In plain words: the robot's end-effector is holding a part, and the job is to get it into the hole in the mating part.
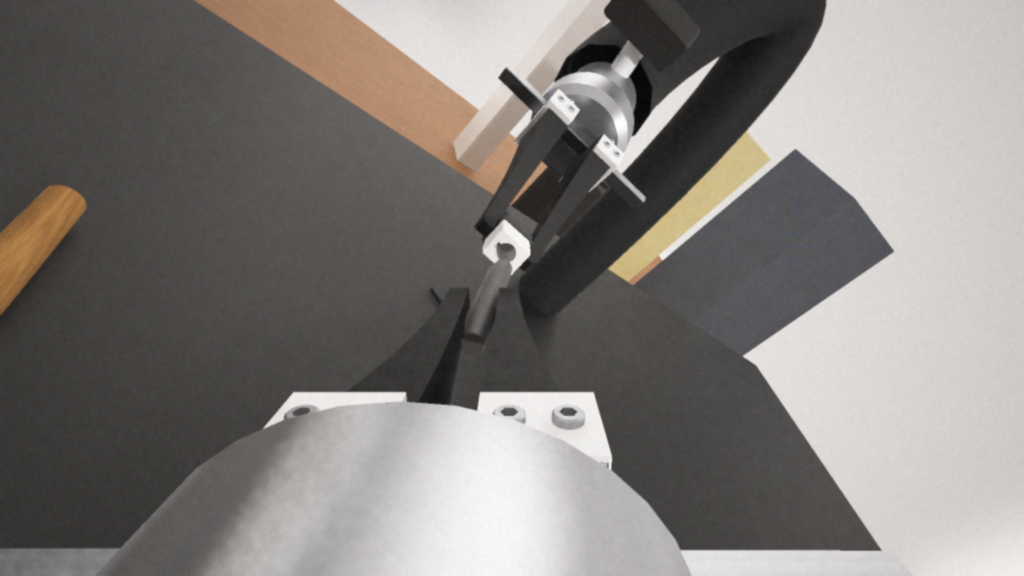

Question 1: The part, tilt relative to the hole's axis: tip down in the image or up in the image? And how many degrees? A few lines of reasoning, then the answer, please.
Tip at (502, 268)
50 mm back along its center line: (478, 328)
If it were straight, that would be at (498, 310)
The difference has a component of 19.5 px down in the image
At about 3.08 px/mm, that's 19.5 / 3.08 = 6.3 mm
Its back end leans asin(6.3 / 50) = 7° that way, so its tip points up in the image
So: Up, 7°

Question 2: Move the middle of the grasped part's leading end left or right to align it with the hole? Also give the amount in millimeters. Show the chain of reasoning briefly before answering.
Tip at (502, 268), hole at (506, 252)
Gap along the axis ≈ 13.6 mm
Pushed straight in, it lands at (503, 259)
Its miss has a component of 2.3 px left
Scale that way ≈ 2.4 px/mm
Offset = 2.3 / 2.4 = 1.0 mm
So: Right, 1.0 mm

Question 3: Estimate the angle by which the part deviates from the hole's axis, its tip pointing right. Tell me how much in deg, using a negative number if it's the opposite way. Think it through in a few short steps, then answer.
Tip at (502, 268)
50 mm back along its center line: (478, 328)
If it were straight, that would be at (498, 310)
The difference has a component of 20.8 px left
At about 3.28 px/mm, that's 20.8 / 3.28 = 6.3 mm
Its back end leans asin(6.3 / 50) = 7° that way, so its tip points right
So: 7

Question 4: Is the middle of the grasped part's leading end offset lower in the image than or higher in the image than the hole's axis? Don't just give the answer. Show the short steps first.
Tip at (502, 268), hole at (506, 252)
Gap along the axis ≈ 13.6 mm
Pushed straight in, it lands at (503, 259)
Its miss has a component of 7.0 px down in the image
Scale that way ≈ 2.34 px/mm
Offset = 7.0 / 2.34 = 3.0 mm
So: Lower

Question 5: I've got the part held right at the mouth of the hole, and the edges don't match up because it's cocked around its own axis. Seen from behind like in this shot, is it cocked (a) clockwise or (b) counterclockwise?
b

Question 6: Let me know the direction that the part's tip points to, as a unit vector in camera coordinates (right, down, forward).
[0.14, -0.41, 0.90]
